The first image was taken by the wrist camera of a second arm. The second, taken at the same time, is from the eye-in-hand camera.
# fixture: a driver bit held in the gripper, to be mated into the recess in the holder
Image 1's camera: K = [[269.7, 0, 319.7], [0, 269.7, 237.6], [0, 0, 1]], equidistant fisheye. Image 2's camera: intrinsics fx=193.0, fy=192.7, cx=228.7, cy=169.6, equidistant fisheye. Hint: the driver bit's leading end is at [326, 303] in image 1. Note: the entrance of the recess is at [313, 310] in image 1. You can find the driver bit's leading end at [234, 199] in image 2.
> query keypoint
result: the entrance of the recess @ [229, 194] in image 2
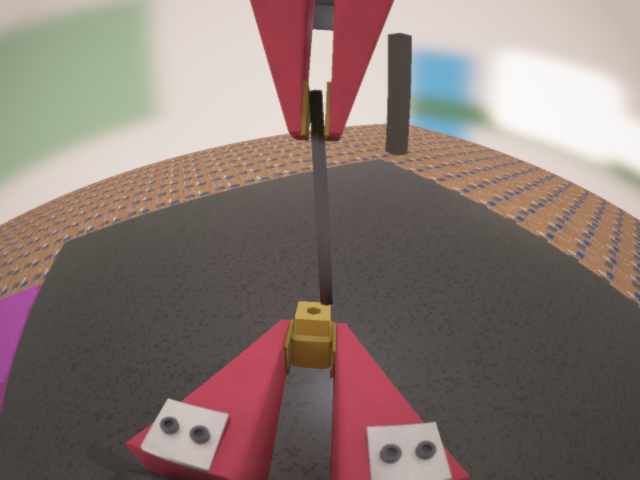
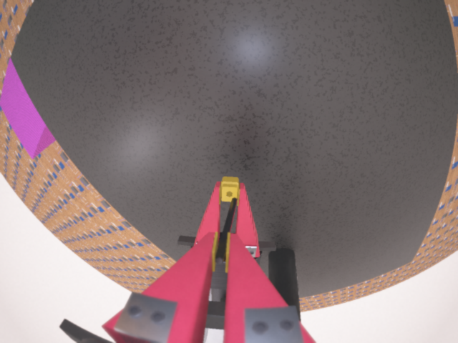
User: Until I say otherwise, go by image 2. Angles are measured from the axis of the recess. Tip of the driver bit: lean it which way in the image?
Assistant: Left
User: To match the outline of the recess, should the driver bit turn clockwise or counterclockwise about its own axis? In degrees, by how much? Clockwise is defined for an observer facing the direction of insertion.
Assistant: Hard to tell from this view: probably between 27° clockwise and 9° counterclockwise. I'd look again from closer, or from another side.
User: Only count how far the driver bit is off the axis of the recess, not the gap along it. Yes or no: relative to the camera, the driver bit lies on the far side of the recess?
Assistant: Yes
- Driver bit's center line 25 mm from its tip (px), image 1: [323, 243]
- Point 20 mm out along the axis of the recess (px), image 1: [315, 266]
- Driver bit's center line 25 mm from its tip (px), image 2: [231, 212]
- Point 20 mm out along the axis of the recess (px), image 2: [228, 204]
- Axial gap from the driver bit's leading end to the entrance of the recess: 5.4 mm
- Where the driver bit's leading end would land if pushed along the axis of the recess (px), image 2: [234, 197]
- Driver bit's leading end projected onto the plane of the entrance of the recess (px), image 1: [326, 314]
